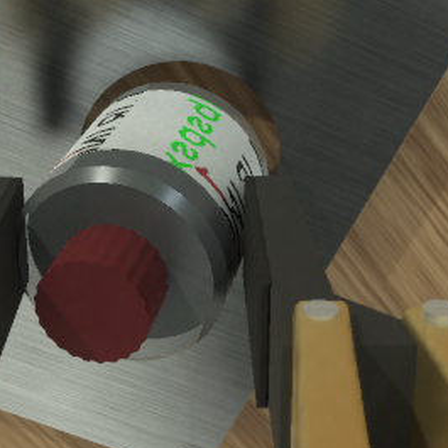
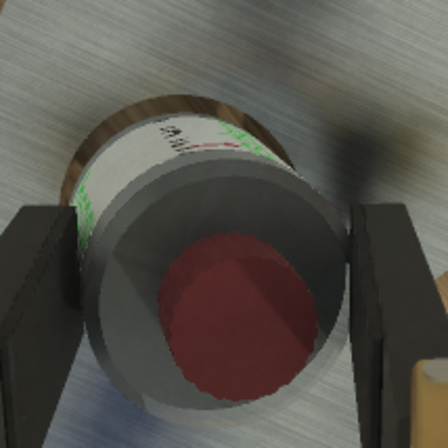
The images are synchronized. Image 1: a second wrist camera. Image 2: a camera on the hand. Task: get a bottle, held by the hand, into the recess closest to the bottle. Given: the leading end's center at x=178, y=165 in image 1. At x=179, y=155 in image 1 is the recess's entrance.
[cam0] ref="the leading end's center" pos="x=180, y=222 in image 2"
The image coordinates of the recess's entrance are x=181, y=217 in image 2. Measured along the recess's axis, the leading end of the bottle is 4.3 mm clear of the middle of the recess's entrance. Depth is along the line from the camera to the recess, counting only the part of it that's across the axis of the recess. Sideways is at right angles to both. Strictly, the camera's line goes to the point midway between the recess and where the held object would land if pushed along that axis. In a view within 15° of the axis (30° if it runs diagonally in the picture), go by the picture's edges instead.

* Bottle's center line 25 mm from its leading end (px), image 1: x=145, y=221
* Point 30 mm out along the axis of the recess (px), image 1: x=177, y=224
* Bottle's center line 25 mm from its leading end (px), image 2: x=204, y=262
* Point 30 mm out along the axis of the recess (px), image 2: x=164, y=266
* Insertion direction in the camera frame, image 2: [-0.01, -0.20, 0.98]
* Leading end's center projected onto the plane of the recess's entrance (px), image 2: x=182, y=216
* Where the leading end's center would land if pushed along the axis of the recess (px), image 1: x=179, y=156
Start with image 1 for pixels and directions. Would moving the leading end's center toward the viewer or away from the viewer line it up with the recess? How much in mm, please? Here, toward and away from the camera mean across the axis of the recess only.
0.1 mm toward
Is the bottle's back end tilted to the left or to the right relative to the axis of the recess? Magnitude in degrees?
14 deg left
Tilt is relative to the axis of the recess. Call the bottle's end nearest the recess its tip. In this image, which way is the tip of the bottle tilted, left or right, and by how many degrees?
Right, 14 degrees
